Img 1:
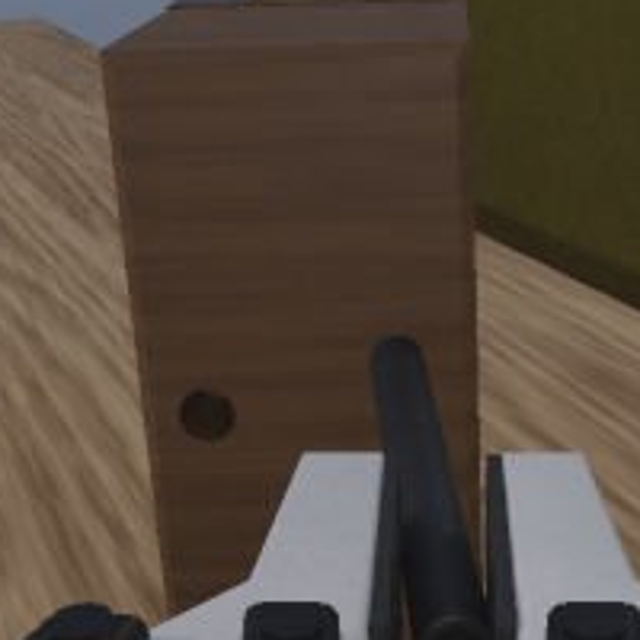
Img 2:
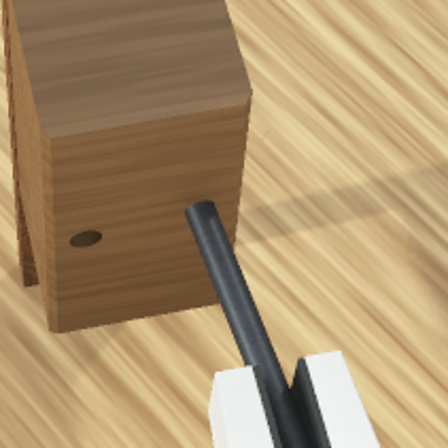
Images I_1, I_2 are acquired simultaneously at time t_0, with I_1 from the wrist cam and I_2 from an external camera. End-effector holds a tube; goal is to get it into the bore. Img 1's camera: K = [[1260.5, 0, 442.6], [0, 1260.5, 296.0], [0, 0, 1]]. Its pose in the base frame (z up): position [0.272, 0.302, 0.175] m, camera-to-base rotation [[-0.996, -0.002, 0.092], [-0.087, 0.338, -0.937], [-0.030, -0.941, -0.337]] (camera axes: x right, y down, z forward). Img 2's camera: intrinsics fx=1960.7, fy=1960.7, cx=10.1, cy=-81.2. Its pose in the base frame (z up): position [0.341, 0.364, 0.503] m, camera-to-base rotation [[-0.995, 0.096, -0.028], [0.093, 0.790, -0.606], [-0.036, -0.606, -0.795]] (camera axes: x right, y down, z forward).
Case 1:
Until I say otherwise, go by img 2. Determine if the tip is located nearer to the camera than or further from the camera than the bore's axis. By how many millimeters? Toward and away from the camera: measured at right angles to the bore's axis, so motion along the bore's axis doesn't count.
4.4 mm nearer

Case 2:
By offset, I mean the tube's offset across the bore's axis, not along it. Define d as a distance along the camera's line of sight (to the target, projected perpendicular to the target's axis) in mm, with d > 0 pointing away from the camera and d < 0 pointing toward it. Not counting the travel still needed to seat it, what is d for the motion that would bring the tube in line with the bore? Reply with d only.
4.4

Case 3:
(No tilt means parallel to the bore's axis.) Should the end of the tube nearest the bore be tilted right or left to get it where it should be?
right

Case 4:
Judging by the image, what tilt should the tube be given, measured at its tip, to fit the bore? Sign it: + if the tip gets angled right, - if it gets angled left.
6°

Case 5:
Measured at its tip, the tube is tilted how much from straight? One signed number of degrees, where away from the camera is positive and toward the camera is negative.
-3°

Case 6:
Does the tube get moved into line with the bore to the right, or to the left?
left

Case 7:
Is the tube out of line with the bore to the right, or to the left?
right
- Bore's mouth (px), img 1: x=207, y=415
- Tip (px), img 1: x=396, y=360
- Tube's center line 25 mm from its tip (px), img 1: x=415, y=454
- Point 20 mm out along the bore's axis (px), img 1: x=177, y=487
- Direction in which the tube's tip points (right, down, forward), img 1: [-0.12, -0.37, 0.92]
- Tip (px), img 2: x=199, y=208
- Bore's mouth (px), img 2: x=85, y=239
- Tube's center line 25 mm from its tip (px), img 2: x=239, y=307
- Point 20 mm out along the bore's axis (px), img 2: x=104, y=318
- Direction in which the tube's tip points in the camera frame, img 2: [-0.30, -0.78, 0.55]
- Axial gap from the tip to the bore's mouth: 1.6 mm
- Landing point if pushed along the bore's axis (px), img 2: x=197, y=202
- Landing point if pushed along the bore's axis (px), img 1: x=396, y=355

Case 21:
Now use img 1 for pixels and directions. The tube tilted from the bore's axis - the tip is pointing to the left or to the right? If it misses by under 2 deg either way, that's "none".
Left
